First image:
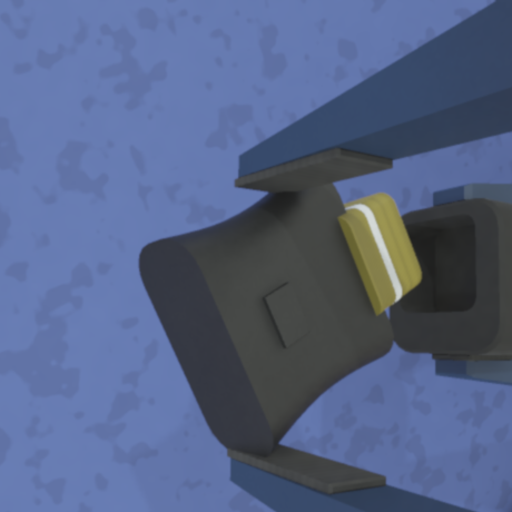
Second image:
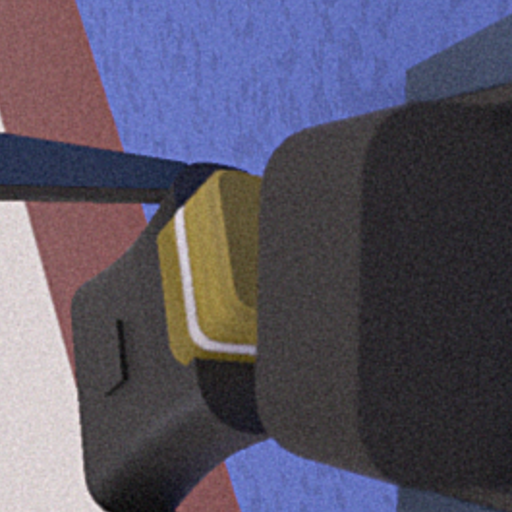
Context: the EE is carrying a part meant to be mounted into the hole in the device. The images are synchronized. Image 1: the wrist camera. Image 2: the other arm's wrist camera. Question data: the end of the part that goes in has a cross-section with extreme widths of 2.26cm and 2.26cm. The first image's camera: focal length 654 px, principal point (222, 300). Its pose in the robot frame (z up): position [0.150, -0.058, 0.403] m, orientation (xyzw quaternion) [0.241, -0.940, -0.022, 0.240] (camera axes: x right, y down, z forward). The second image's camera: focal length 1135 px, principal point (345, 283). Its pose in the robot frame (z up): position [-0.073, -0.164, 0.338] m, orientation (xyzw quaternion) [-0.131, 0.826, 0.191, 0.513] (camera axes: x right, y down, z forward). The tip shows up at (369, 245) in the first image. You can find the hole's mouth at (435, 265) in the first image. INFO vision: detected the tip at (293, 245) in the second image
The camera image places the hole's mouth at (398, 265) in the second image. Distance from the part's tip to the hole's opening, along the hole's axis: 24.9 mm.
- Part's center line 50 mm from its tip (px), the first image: (223, 340)
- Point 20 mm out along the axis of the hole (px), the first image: (379, 260)
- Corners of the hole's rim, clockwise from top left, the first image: (399, 225), (475, 211), (476, 311), (399, 313)
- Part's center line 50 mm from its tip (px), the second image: (140, 382)
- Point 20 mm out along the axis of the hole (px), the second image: (319, 267)
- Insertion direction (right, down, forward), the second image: [0.50, 0.00, -0.87]
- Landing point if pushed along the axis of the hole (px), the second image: (387, 240)
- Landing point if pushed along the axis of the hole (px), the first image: (440, 253)
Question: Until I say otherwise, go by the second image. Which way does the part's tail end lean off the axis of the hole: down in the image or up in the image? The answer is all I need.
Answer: Down
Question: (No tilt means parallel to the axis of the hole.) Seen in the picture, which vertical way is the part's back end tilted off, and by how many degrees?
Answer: Down, 26°
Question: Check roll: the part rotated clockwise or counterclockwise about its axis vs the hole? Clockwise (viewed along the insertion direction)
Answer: Counterclockwise
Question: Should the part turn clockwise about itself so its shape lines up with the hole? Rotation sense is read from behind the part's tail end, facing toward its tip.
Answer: Yes
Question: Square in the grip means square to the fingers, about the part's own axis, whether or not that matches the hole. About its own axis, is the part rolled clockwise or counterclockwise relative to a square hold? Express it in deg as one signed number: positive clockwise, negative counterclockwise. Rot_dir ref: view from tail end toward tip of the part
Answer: -8
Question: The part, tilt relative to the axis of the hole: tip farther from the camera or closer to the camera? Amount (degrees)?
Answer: Farther, 10°
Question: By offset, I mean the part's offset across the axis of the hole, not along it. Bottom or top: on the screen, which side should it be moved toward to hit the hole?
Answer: bottom
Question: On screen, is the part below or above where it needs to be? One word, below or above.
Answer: above
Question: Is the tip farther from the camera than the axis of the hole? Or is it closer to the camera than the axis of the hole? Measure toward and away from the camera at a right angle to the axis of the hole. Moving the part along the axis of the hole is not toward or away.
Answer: Closer
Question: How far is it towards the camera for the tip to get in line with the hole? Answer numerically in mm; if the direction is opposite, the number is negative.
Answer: -1.4
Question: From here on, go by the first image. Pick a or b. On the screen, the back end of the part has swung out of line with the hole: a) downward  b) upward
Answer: a
